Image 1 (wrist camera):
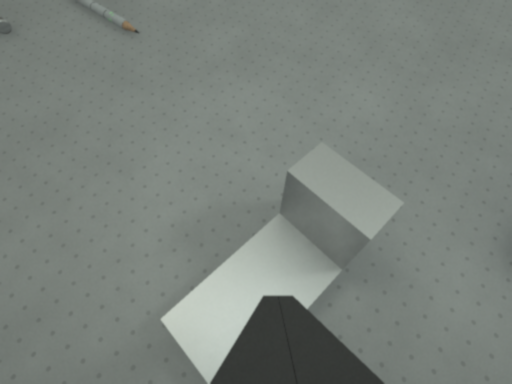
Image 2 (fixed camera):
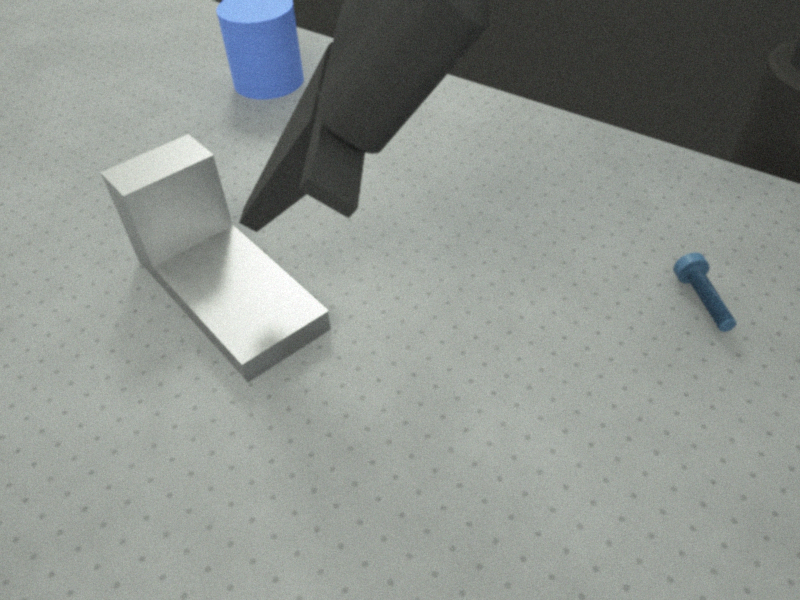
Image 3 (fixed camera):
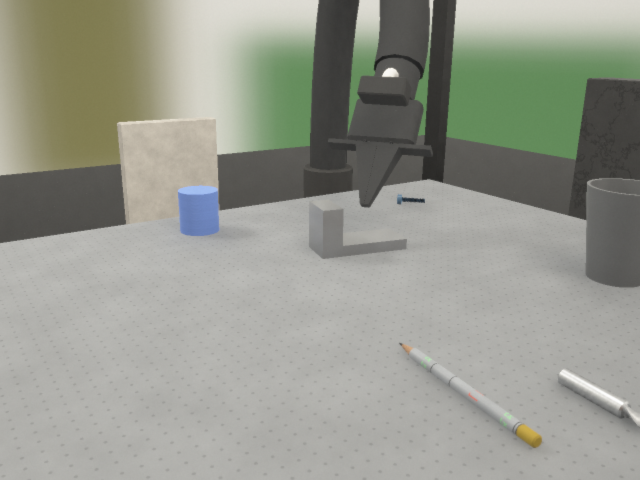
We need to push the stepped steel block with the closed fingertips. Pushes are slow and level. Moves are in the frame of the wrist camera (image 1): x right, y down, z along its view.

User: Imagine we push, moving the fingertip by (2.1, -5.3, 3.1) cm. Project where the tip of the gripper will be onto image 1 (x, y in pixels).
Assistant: (316, 172)

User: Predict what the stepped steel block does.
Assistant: It slides along with almost no turn.

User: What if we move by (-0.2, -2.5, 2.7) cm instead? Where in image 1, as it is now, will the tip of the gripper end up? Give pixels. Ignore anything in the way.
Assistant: (268, 230)

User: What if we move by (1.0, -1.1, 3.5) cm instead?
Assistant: (292, 256)

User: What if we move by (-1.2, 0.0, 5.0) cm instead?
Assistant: (249, 269)

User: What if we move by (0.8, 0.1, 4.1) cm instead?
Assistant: (288, 276)

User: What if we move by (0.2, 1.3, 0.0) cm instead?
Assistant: (284, 337)

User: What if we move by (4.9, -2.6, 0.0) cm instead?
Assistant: (404, 238)
